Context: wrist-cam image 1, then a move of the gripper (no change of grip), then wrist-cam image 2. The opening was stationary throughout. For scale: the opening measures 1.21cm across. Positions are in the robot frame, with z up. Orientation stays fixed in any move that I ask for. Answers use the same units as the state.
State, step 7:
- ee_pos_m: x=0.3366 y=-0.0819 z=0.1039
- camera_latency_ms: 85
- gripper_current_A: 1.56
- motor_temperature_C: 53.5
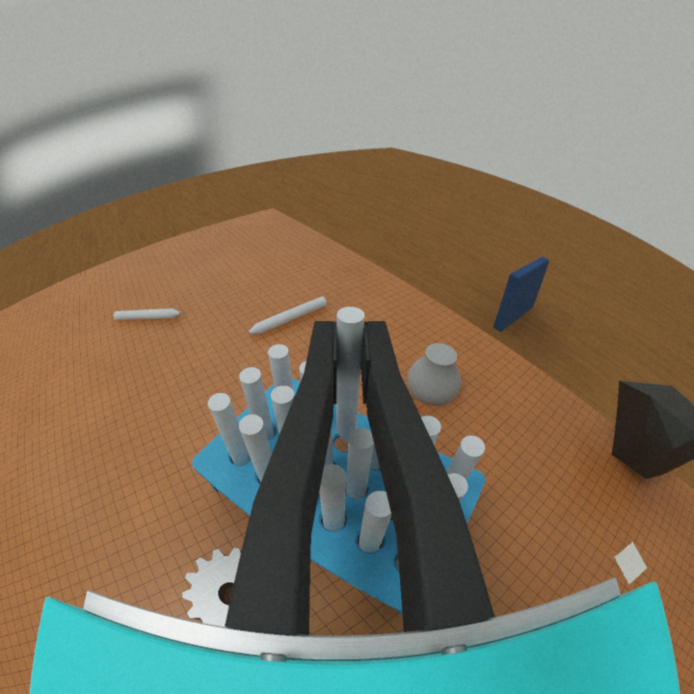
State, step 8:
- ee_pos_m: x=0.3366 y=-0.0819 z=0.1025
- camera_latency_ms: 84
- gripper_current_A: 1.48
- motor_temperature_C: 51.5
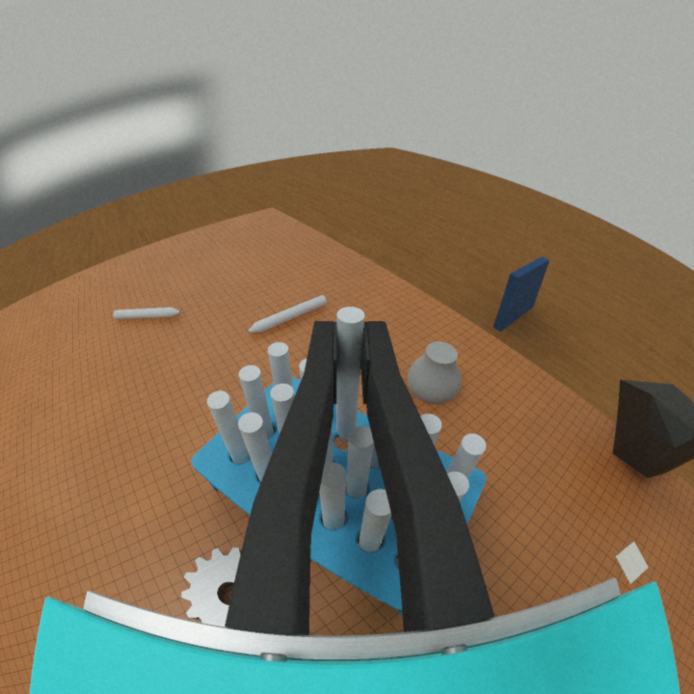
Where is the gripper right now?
x=0.3366 y=-0.0819 z=0.1025
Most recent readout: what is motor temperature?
51.5 C
